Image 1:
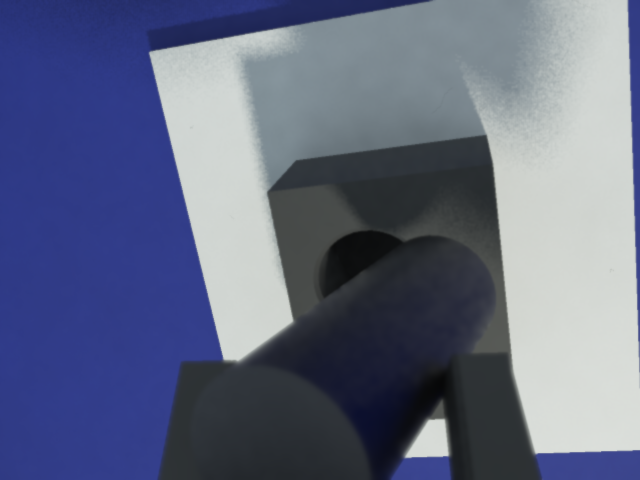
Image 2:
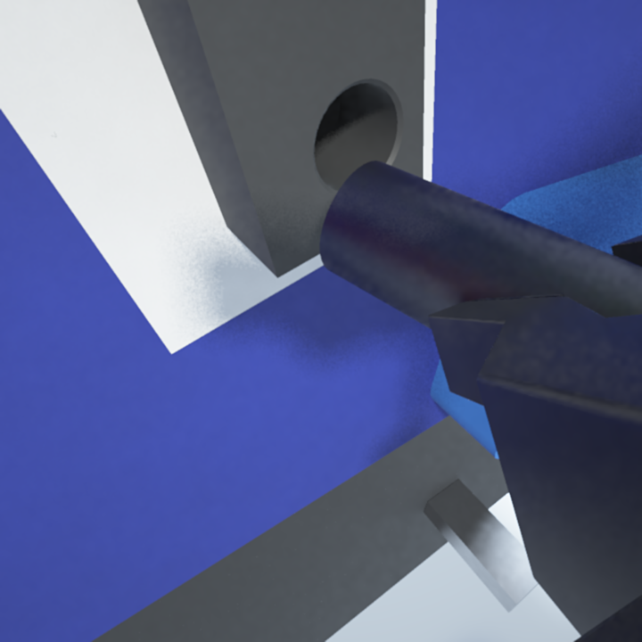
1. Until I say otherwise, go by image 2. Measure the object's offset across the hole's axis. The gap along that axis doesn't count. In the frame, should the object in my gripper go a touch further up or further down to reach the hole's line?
up
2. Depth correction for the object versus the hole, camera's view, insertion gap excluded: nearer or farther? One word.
farther
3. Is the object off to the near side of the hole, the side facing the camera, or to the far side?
near
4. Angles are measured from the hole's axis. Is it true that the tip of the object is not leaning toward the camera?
No
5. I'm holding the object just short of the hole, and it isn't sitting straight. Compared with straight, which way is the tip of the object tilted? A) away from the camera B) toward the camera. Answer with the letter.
B
